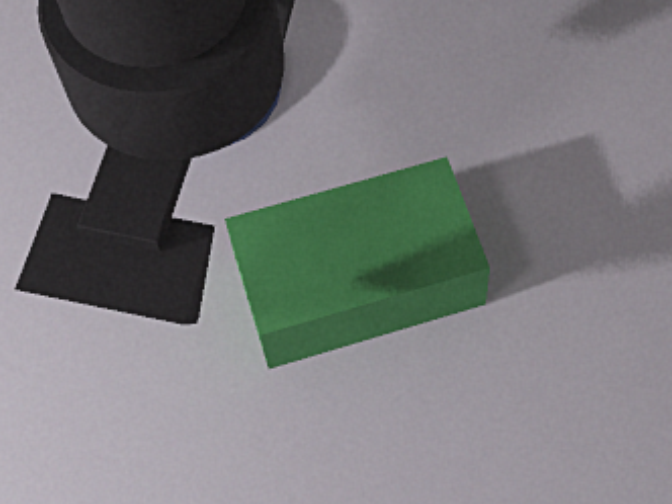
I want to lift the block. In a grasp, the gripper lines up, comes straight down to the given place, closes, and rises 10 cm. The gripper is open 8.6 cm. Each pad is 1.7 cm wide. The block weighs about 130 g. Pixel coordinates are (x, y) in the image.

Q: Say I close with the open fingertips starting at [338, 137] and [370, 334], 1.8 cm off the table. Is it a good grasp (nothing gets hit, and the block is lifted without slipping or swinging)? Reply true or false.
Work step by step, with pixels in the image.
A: Way in: clear.
The fingers overlap it by 1.5 cm from their tips.
Width at the pads: 5.0 cm
Once gripped, the pads press on it about 5° from head-on.
Weight: about 130 g
Center of mass: [358, 262], 0.1 cm horizontally from the middle of where it's gripped
The pads can hold that.
Answer: true
